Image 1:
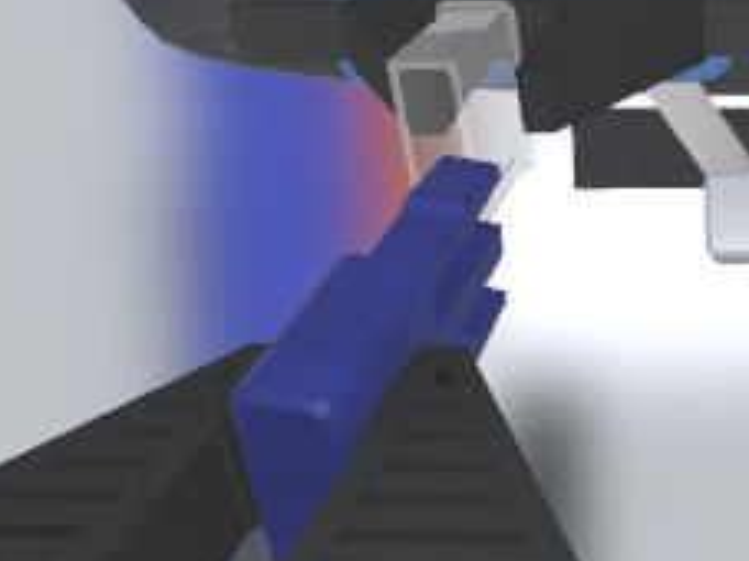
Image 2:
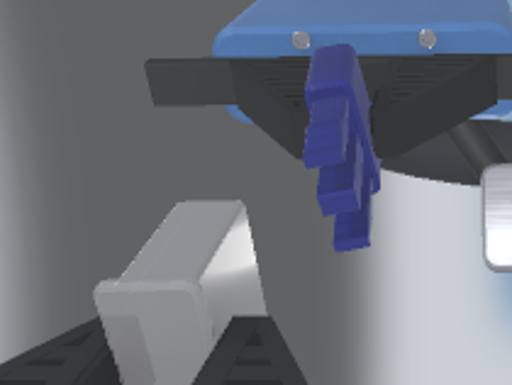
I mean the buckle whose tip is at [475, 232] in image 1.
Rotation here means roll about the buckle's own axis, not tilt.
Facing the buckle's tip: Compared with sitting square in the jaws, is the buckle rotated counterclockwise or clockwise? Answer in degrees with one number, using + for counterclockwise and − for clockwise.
8
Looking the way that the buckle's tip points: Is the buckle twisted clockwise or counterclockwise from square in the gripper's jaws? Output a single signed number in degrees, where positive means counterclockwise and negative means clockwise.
-8
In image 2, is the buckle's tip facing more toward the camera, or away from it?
Toward
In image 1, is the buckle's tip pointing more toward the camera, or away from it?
Away
